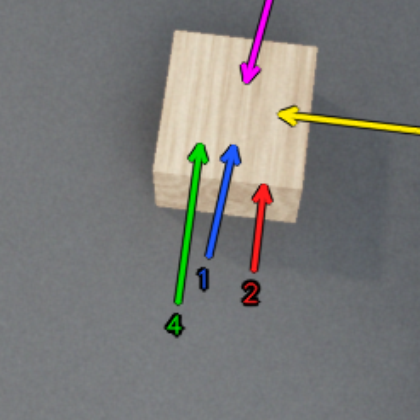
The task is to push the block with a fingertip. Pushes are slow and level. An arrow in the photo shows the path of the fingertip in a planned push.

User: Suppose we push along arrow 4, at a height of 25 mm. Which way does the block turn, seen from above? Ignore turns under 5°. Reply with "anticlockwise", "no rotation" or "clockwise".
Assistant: clockwise
